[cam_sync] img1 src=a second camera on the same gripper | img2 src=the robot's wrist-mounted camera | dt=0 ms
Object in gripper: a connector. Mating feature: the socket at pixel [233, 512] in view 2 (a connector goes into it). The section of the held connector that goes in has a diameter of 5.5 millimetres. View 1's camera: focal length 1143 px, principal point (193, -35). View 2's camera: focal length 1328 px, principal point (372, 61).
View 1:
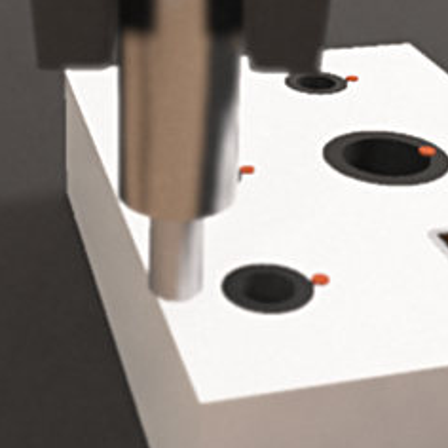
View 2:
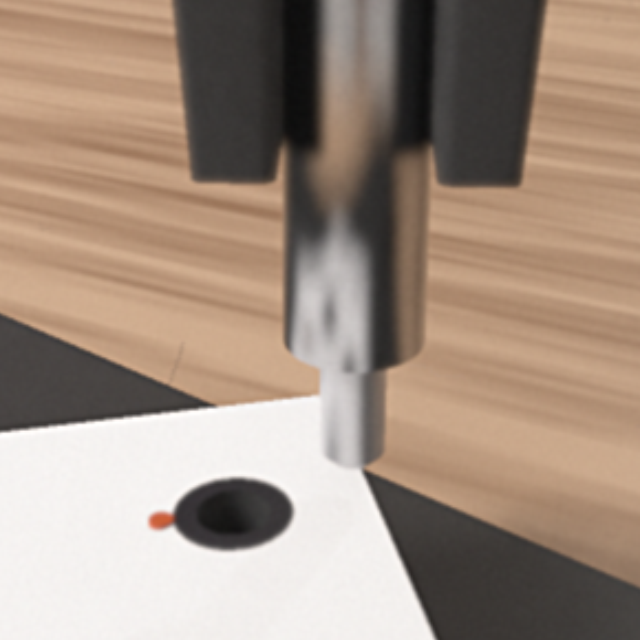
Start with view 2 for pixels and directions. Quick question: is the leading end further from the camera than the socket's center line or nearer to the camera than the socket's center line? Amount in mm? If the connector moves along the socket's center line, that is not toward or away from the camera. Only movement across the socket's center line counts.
Further, 4.2 mm
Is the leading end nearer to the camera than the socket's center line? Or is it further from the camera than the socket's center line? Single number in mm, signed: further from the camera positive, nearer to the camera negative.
4.2
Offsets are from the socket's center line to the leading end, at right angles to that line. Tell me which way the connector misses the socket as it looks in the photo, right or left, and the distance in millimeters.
Right, 9.7 millimeters
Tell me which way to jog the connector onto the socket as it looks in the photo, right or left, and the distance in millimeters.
Left, 9.7 millimeters
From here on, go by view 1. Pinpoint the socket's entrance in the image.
(267, 288)
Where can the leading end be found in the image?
(175, 292)
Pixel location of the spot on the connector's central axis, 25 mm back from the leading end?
(179, 54)
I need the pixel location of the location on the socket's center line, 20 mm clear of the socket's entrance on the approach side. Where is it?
(275, 108)
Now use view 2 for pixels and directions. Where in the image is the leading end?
(352, 455)
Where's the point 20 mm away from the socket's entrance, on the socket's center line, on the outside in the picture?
(230, 285)
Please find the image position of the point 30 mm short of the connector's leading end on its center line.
(357, 114)
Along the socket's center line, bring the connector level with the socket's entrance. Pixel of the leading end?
(351, 480)
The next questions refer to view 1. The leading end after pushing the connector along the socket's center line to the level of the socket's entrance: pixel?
(175, 312)
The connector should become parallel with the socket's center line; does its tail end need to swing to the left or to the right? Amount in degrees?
0°
